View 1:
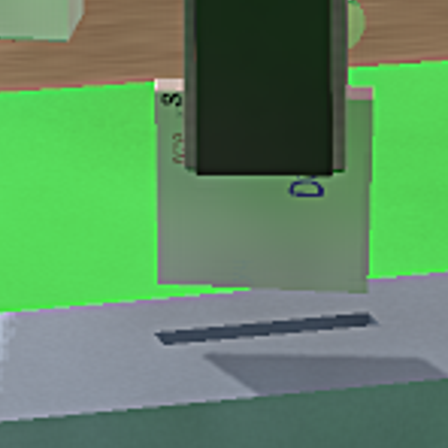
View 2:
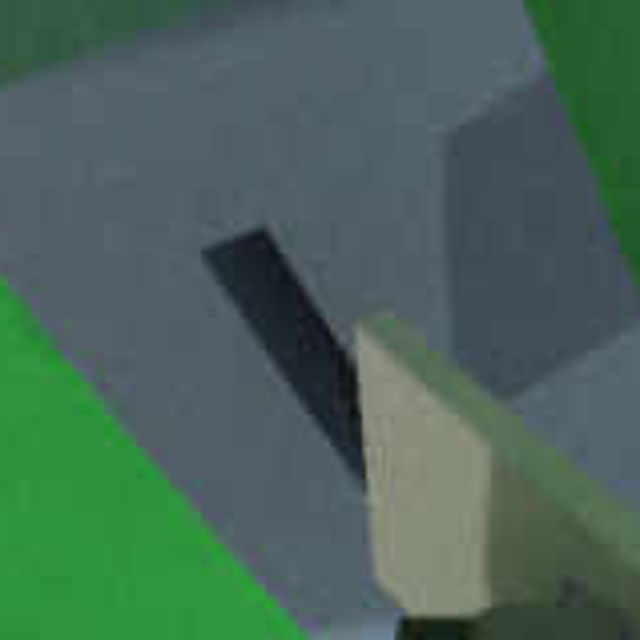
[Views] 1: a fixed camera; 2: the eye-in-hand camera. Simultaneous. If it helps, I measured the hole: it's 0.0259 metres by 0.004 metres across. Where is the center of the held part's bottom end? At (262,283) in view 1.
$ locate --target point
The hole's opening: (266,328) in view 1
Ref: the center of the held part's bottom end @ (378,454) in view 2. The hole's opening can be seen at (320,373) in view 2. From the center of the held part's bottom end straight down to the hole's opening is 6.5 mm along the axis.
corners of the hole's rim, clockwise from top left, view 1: (154,332), (368,312), (379,324), (163,345)
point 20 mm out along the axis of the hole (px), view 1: (266,165)
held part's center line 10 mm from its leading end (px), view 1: (263,224)
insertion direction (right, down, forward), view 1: [0.03, 0.97, 0.23]
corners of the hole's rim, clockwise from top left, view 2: (197,251), (265,225), (423,471), (366,492)
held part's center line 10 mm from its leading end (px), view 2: (495,562)
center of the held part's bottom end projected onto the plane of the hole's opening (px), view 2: (358,372)
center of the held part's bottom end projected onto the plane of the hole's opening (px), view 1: (262,335)
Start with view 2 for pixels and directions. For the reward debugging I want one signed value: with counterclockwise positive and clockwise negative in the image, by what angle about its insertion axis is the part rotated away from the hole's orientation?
-18.6°
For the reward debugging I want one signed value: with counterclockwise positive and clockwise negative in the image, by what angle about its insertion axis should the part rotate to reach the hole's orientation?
18.6°
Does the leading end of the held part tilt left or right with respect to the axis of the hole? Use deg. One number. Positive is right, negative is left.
-27.0
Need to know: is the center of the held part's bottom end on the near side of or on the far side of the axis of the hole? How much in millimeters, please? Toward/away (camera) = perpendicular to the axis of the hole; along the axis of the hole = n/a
0.6 mm to the far side
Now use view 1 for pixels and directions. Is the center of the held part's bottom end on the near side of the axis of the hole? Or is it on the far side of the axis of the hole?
near side
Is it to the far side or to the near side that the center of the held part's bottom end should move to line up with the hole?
far side
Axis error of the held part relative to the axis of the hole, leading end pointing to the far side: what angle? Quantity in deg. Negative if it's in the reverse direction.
27.0
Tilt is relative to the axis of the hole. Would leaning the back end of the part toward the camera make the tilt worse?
Yes
